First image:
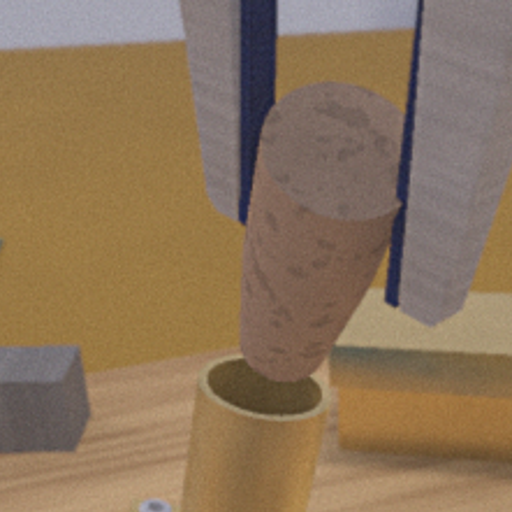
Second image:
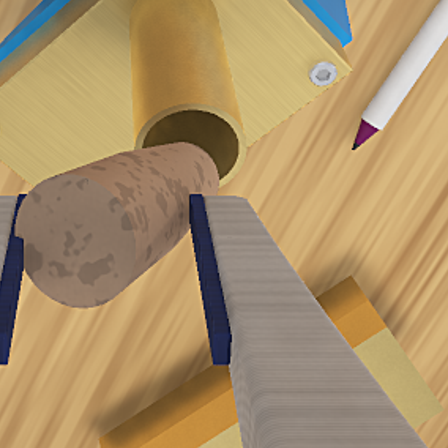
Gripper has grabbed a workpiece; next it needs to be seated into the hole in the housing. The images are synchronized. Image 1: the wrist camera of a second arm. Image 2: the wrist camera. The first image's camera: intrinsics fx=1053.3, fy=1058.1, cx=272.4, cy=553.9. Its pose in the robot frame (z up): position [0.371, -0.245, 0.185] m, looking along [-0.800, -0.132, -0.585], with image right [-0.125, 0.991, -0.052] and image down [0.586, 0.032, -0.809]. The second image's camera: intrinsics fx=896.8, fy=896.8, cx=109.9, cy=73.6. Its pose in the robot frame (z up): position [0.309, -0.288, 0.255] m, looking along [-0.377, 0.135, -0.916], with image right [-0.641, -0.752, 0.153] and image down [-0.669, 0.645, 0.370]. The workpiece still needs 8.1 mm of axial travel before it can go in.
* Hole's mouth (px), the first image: (265, 386)
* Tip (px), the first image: (283, 342)
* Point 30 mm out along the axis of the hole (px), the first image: (299, 189)
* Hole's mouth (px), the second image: (190, 150)
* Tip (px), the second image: (183, 178)
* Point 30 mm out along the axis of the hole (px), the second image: (205, 263)
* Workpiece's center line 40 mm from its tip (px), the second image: (80, 237)
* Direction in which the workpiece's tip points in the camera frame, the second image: [0.42, -0.09, 0.90]
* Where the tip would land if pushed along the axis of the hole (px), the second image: (180, 152)
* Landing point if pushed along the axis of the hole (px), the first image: (274, 390)
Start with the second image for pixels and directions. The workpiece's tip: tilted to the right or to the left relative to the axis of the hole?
Right
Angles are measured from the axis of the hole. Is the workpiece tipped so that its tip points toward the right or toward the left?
Its tip points toward the right.
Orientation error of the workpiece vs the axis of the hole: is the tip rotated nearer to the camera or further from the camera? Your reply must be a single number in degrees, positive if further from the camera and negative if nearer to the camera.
27.7
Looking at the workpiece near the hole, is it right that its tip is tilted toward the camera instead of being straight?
No
